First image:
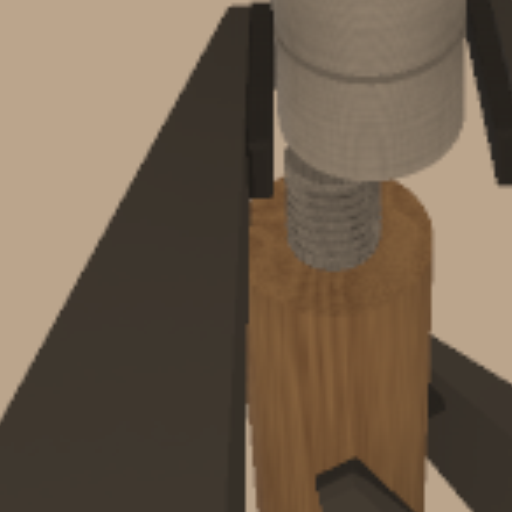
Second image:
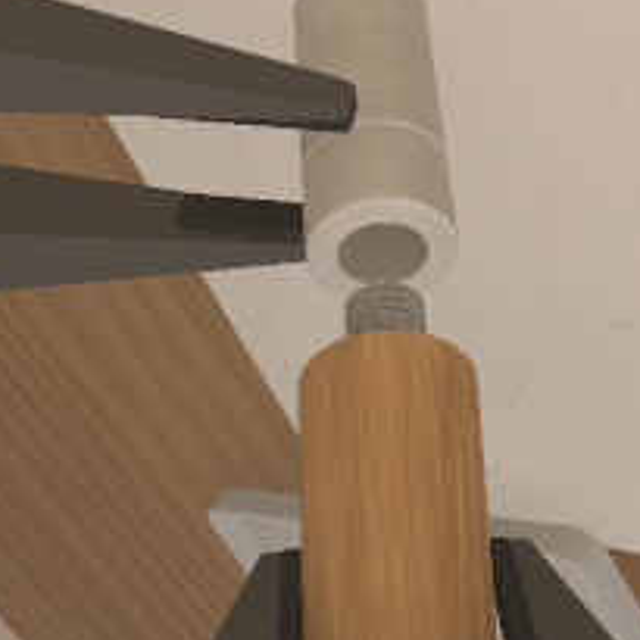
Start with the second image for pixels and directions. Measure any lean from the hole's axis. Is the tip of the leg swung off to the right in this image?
Yes.

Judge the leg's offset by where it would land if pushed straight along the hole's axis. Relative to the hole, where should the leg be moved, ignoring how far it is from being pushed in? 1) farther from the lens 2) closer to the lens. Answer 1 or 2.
2

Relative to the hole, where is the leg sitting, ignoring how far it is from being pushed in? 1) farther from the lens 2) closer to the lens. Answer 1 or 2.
1
